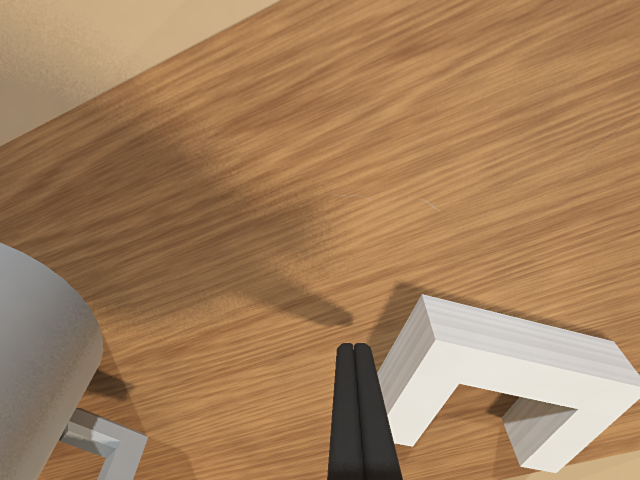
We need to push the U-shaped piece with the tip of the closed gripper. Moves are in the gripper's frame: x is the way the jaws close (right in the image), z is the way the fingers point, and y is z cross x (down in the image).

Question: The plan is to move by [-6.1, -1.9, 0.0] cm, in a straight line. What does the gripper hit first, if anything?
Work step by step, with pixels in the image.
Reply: Path of the gripper's tip: [353, 348] to [166, 309]
Height above the table: 1.1 cm to 1.1 cm
Nothing is in the way.
Answer: Nothing
